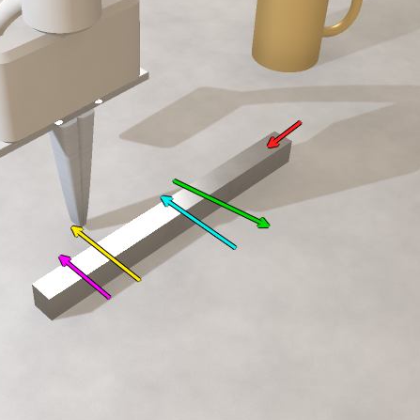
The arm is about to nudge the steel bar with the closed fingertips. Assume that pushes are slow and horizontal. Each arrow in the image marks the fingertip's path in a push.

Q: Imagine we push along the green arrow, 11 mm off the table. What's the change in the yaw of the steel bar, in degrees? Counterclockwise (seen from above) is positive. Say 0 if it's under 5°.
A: -30
